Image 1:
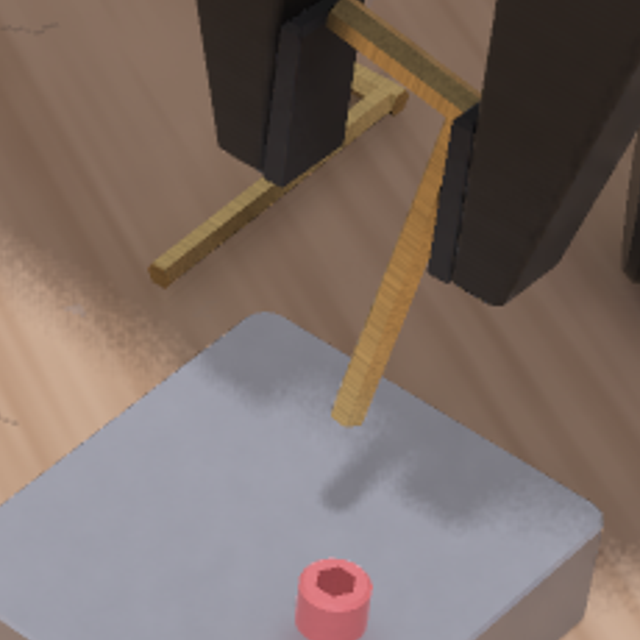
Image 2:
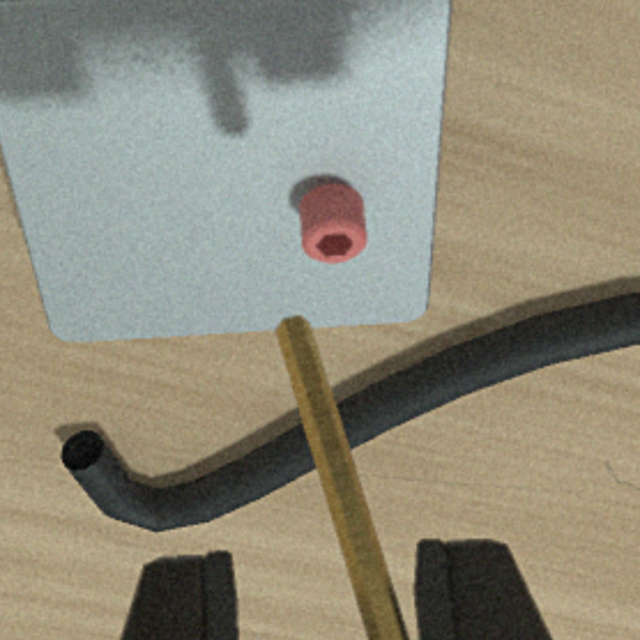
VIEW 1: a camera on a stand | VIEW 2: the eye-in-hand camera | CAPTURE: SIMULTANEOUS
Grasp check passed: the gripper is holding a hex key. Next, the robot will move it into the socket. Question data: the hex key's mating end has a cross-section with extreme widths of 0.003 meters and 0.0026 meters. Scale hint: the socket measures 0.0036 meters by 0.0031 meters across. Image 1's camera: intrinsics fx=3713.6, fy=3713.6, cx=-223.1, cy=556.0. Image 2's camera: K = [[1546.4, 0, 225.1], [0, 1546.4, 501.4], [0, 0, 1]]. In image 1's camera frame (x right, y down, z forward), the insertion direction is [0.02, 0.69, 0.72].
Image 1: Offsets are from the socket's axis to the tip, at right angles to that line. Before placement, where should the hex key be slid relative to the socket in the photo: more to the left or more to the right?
It should be slid more to the right.
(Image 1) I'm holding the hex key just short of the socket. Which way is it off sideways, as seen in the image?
Left.
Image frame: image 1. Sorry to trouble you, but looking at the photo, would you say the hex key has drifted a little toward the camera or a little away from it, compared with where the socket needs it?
away
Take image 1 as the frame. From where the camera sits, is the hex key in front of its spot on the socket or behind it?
behind
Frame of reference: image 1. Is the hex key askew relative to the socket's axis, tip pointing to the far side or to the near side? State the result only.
Far side
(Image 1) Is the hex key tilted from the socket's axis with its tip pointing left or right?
Left
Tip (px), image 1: (347, 415)
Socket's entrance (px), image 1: (335, 581)
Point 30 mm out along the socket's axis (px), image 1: (370, 313)
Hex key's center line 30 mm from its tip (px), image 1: (445, 166)
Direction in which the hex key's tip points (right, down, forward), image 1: [-0.12, 0.59, 0.80]
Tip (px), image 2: (291, 324)
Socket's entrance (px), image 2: (334, 245)
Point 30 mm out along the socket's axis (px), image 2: (358, 530)
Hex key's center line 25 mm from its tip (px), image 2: (369, 576)
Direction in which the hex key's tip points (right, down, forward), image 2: [-0.21, -0.83, 0.52]
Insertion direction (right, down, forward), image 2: [-0.03, -0.86, 0.51]
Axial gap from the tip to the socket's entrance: 12.6 mm
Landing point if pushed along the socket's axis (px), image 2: (284, 210)
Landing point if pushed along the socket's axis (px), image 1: (333, 523)
